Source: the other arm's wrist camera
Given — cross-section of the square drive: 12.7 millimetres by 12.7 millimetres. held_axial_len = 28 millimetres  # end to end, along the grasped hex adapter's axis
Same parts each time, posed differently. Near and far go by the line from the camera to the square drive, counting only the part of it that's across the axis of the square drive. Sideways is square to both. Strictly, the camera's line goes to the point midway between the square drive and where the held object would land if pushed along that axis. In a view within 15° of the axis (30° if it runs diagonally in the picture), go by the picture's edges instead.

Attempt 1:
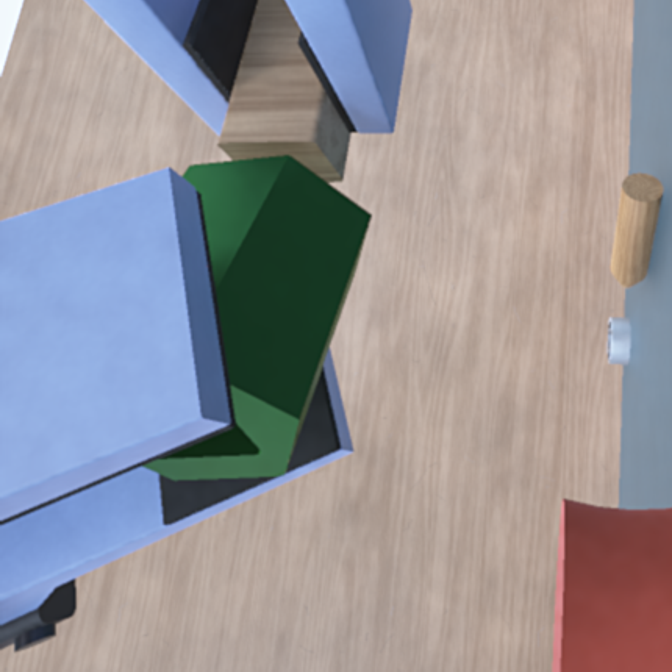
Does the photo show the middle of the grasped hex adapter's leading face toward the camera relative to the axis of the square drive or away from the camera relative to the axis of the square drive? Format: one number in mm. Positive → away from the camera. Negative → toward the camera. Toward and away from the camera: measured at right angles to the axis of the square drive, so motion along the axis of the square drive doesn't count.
2.6
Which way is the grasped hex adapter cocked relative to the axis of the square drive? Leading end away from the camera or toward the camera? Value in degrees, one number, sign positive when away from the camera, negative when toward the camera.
19

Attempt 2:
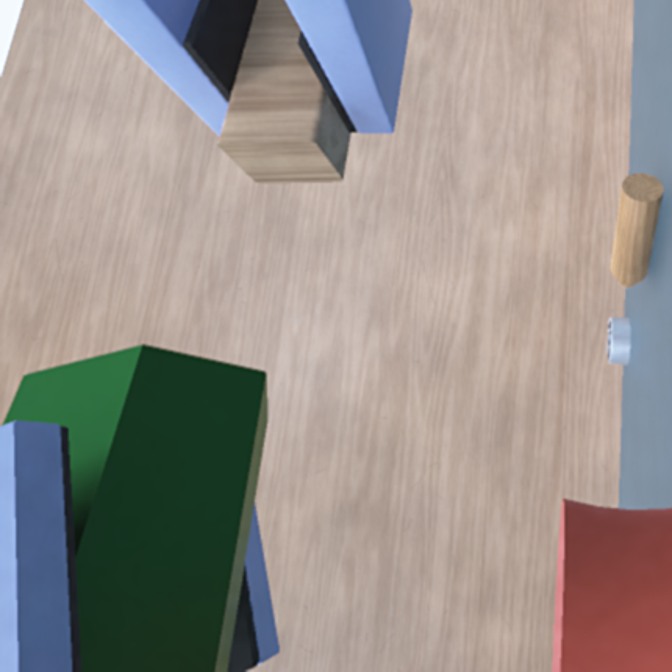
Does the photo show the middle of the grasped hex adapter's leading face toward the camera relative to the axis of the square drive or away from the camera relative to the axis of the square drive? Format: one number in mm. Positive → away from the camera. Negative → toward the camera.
3.8
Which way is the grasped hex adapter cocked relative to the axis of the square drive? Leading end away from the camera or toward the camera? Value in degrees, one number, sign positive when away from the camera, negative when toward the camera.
16

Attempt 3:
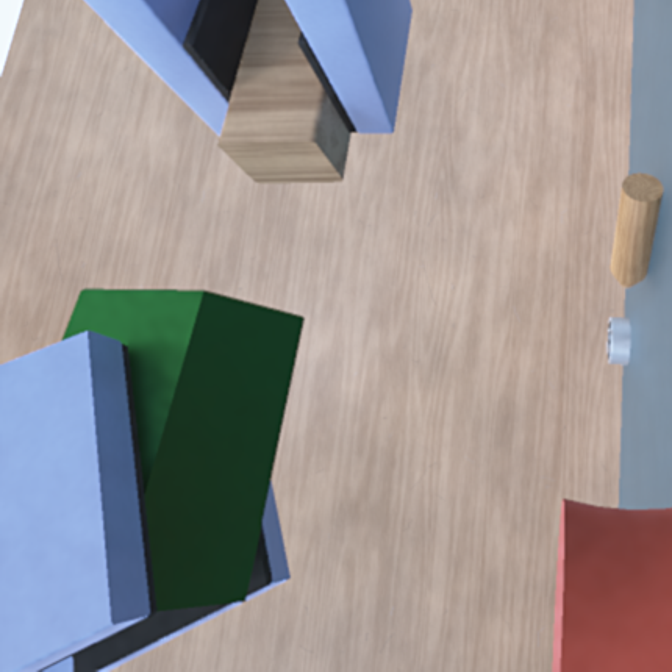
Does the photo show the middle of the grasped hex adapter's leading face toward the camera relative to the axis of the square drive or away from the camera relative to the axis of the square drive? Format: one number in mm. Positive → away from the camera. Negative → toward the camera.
2.9

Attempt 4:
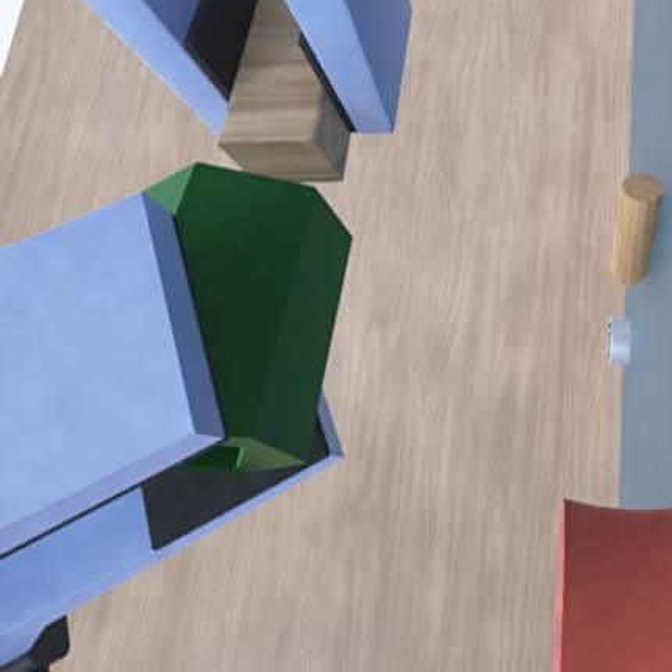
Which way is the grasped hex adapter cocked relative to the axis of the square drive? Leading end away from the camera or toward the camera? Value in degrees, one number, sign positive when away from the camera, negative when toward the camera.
6

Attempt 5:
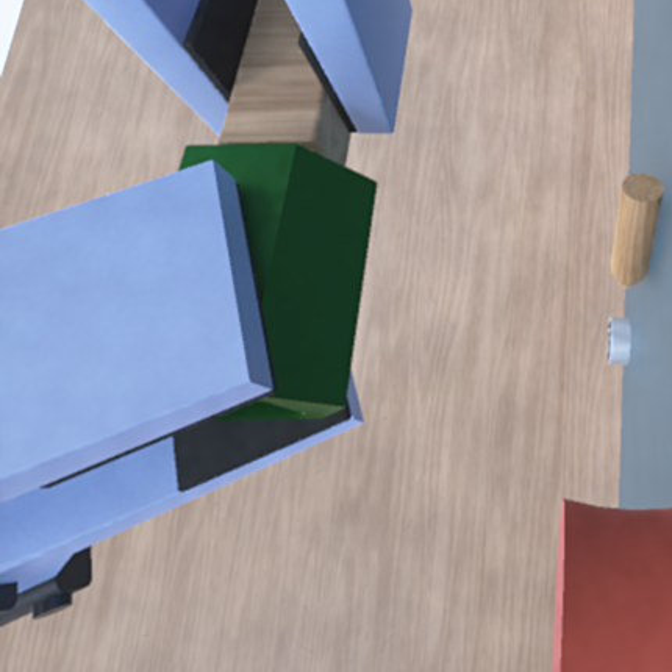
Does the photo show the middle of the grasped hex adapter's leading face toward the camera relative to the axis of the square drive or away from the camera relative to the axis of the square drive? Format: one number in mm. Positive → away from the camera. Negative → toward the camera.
0.0
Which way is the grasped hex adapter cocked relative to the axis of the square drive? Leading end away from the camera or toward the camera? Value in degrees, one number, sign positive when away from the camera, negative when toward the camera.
0

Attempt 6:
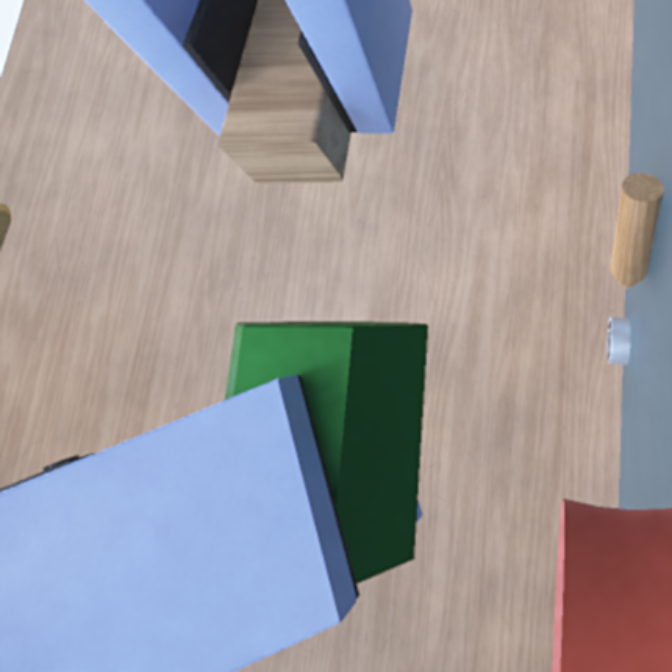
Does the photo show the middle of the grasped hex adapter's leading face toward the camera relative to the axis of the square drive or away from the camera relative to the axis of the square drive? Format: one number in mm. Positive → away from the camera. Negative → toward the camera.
8.0
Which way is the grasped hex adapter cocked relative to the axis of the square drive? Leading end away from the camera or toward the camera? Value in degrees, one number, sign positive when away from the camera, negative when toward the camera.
-13

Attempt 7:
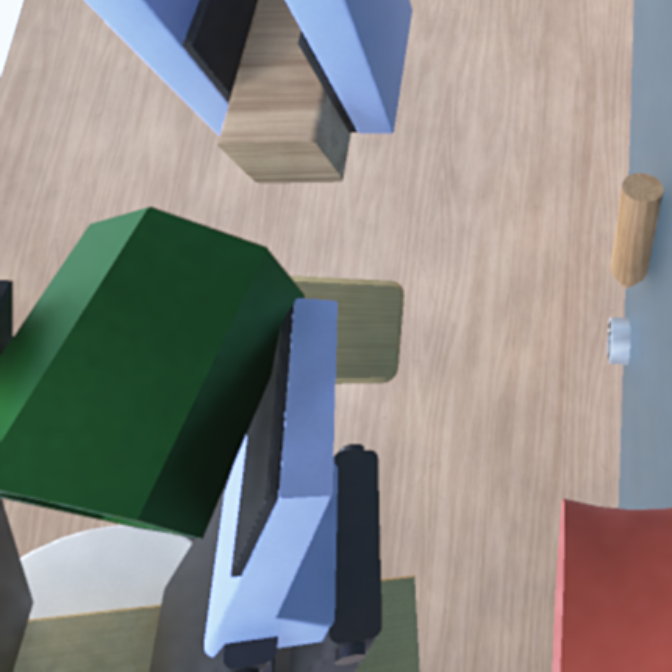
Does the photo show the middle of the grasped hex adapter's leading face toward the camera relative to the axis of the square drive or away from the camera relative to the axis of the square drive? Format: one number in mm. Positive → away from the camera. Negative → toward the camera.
3.7
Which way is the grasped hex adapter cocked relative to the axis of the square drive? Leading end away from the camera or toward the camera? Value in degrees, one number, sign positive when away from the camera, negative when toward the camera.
3

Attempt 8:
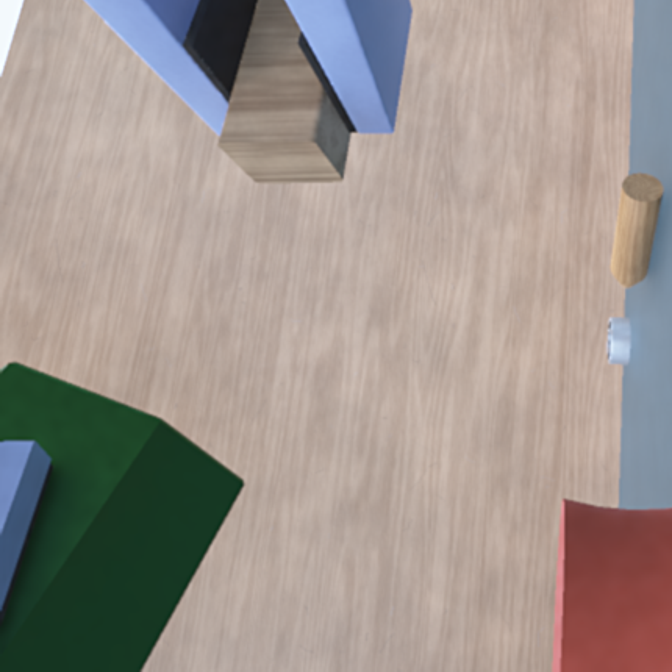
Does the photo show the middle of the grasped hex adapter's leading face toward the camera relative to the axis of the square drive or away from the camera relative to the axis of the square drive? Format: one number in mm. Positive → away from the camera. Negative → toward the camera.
-8.2
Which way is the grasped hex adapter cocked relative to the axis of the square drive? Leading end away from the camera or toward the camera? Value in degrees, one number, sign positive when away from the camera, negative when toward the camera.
7
